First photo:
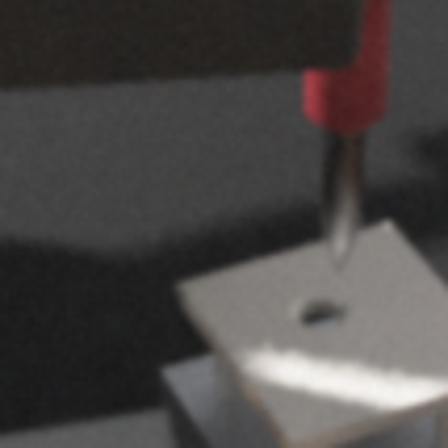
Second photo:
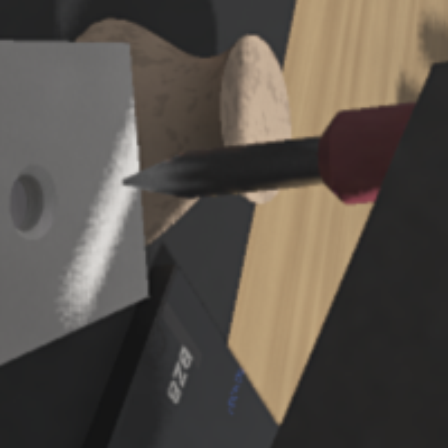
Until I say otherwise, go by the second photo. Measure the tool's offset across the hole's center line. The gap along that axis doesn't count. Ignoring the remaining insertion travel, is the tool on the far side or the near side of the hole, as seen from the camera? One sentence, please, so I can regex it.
It is on the far side.
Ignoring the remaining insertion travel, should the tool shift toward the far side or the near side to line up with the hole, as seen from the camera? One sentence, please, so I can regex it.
It should shift toward the near side.
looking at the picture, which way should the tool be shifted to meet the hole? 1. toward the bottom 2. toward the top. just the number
1
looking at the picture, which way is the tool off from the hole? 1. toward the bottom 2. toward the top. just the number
2
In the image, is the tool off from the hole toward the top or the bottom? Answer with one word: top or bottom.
top
